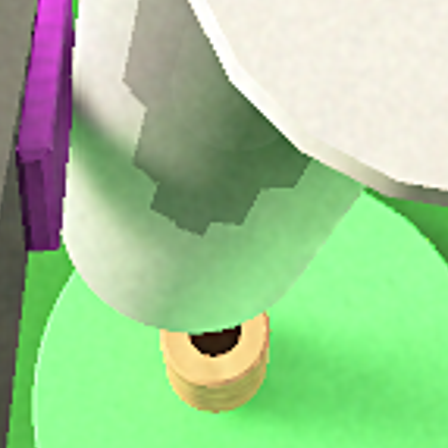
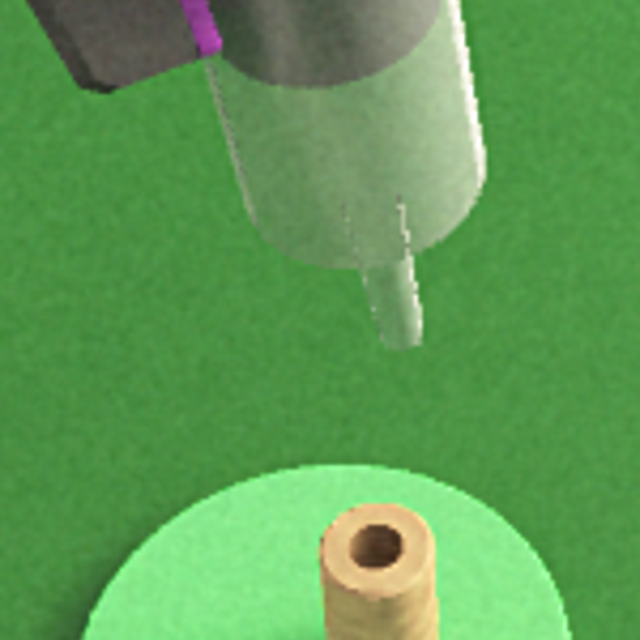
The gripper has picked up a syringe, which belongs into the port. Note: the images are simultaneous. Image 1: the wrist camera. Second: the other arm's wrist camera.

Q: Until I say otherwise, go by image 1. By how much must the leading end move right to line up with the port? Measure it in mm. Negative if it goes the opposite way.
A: 3.1
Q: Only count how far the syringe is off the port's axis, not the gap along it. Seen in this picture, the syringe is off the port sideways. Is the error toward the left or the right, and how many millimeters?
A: Toward the left, 3.1 mm
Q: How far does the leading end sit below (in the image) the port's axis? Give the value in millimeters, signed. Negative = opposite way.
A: -0.2
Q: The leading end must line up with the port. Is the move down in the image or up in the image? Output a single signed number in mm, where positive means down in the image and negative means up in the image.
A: 0.2
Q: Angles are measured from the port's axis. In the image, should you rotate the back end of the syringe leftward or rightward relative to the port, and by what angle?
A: Leftward, 7°
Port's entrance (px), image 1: x=214, y=329
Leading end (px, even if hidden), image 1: x=168, y=263
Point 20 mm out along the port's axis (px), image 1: x=212, y=281
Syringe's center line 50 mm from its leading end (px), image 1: x=262, y=23
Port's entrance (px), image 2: x=376, y=546
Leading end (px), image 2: x=401, y=333
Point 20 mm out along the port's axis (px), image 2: x=365, y=390
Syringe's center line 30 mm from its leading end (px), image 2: x=336, y=52
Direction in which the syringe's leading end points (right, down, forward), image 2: [0.05, 0.69, 0.72]
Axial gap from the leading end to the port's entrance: 25.2 mm
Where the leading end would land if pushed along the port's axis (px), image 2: x=411, y=534
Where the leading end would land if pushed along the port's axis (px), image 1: x=178, y=326
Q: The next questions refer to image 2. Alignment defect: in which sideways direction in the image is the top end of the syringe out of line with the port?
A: Left
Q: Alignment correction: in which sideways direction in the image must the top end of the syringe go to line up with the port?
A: Right
